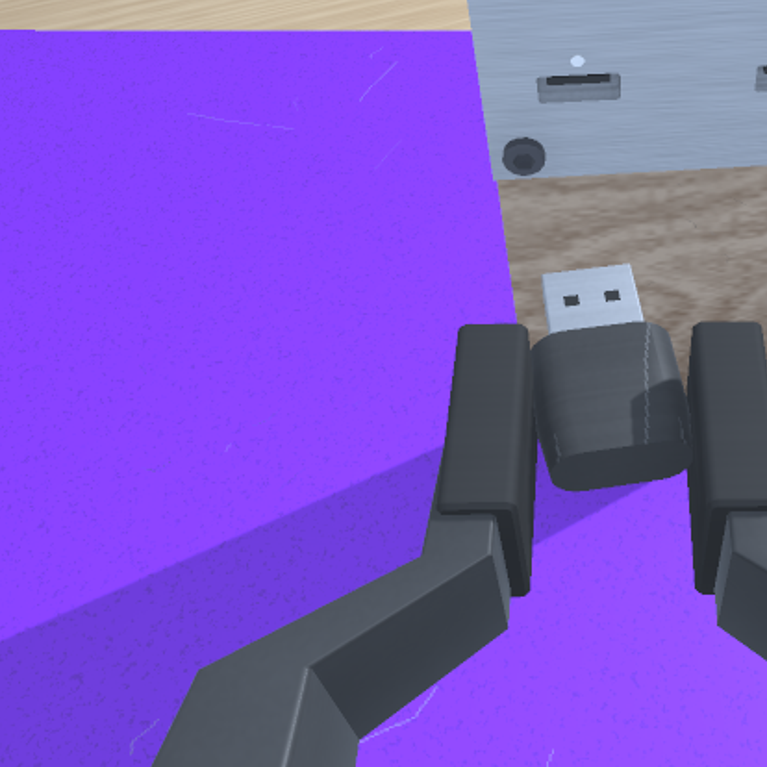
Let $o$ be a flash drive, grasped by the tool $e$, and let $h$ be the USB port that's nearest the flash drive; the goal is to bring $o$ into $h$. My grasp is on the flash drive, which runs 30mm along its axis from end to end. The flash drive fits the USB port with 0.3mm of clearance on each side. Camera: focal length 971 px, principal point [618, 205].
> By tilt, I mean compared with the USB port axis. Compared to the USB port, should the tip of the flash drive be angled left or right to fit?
Right.
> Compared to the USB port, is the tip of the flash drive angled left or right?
Left.
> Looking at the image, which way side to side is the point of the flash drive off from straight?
Left
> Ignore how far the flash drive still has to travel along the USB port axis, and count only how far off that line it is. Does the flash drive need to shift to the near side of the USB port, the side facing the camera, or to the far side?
near
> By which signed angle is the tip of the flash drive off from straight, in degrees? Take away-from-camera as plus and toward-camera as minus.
+4°
